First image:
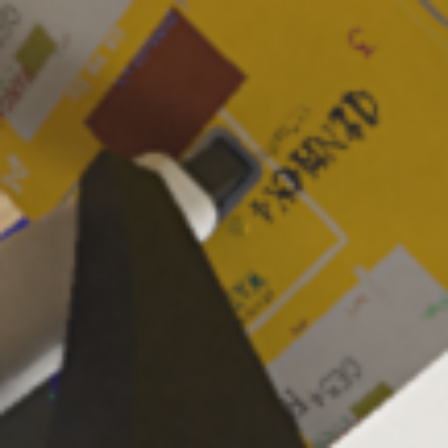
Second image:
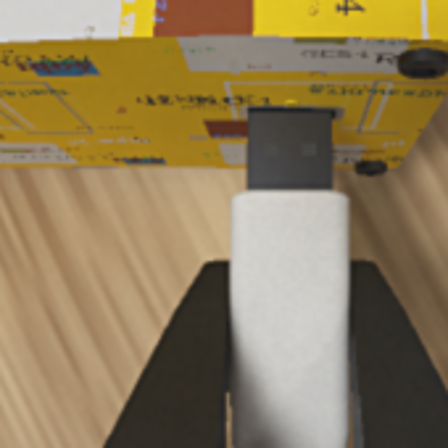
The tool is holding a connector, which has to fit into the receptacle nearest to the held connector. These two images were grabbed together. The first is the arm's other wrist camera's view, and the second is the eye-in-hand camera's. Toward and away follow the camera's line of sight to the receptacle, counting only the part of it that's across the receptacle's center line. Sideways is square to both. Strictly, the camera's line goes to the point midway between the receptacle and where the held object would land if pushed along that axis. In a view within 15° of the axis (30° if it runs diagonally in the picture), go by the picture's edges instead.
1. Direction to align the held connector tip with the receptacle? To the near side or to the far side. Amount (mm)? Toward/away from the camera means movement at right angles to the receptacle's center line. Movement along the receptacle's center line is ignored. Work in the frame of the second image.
0.0 mm
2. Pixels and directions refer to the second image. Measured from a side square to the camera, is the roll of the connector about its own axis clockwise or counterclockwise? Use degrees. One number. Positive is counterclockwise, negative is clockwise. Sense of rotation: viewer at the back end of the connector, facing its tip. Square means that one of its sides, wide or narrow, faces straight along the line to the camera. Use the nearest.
0
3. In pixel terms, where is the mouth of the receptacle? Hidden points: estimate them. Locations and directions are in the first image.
(202, 190)
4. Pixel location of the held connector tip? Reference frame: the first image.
(203, 189)
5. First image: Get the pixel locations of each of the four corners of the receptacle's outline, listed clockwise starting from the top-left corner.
(219, 133), (254, 169), (186, 244), (153, 209)
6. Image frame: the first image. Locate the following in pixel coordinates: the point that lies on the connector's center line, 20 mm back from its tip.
(103, 258)
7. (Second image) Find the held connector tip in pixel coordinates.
(289, 114)
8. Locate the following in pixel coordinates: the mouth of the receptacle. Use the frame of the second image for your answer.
(291, 113)
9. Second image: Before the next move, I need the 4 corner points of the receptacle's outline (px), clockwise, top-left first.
(246, 107), (336, 108), (334, 118), (248, 117)
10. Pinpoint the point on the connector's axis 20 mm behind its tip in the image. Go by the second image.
(289, 253)
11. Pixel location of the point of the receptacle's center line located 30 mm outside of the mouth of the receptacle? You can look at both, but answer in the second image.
(289, 323)
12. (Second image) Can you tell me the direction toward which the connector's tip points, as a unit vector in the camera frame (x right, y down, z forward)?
[0.00, -0.99, 0.15]
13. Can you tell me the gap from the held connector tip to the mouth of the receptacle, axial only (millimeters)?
0.2 mm
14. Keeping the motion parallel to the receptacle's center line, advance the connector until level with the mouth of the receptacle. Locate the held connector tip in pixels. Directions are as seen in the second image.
(289, 113)
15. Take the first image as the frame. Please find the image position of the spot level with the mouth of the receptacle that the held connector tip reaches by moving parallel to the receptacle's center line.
(204, 188)
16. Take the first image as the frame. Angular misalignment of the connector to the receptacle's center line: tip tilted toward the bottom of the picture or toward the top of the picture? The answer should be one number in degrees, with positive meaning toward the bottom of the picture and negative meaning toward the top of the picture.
0
